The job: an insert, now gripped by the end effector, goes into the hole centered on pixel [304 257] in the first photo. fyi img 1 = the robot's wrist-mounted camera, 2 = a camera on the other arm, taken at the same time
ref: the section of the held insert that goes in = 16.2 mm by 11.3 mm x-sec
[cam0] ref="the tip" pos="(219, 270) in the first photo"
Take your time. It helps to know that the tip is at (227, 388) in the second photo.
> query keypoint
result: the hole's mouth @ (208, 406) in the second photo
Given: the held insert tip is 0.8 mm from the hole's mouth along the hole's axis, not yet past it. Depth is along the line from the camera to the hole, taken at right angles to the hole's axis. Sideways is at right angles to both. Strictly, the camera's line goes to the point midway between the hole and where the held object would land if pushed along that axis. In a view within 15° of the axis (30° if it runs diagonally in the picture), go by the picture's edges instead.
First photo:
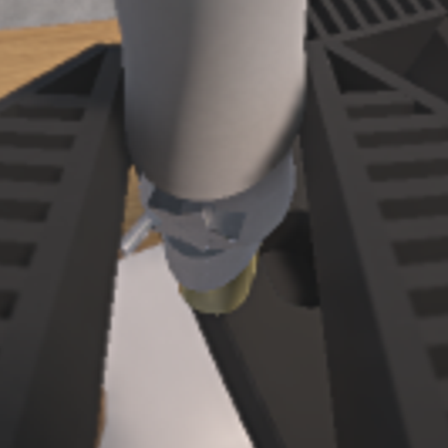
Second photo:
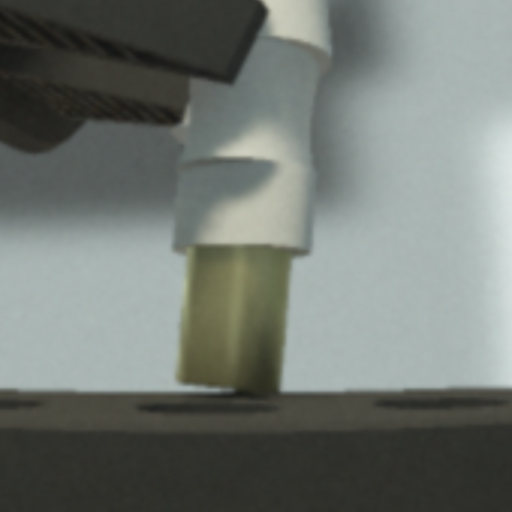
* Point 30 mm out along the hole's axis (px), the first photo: (343, 181)
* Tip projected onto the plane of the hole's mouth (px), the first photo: (218, 272)
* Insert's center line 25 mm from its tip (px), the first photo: (217, 202)
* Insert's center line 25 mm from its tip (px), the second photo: (241, 218)
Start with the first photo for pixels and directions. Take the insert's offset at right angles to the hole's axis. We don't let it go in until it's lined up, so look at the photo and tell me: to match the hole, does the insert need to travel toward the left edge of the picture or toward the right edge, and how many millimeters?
Toward the right edge, 12 mm
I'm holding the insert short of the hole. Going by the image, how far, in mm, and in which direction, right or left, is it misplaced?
12 mm, left
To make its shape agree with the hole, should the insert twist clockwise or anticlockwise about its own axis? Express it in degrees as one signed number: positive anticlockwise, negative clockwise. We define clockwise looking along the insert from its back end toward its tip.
+39
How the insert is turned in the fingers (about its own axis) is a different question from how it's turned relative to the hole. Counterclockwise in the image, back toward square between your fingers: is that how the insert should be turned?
Yes
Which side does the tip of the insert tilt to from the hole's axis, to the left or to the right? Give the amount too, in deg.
6° right
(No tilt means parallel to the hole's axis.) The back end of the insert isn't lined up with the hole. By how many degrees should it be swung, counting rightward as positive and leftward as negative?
+6°
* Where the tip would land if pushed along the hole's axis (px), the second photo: (227, 393)
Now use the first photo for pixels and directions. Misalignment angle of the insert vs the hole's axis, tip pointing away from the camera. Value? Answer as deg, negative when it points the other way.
-1
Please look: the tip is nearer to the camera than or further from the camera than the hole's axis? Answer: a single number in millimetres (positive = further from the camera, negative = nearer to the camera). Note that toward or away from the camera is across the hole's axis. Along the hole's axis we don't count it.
-8
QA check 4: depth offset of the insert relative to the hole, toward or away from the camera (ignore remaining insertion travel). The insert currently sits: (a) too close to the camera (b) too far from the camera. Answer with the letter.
a
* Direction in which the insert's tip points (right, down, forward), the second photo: [-0.09, 0.99, -0.13]
